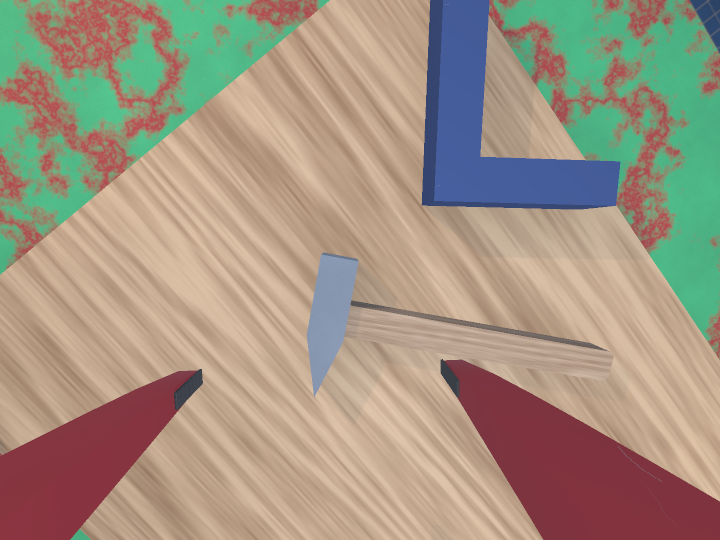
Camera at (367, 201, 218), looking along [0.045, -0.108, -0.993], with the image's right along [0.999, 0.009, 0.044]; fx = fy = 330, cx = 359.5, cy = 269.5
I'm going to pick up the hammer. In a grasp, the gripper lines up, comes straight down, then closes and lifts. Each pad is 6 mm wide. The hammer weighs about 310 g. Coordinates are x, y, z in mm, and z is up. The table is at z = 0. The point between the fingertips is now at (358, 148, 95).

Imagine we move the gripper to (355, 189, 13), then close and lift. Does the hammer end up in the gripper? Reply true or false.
false

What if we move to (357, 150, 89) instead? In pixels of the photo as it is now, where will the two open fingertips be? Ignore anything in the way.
(205, 364) and (432, 355)

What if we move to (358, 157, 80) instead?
(217, 341) and (430, 333)

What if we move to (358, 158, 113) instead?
(178, 370) and (456, 359)
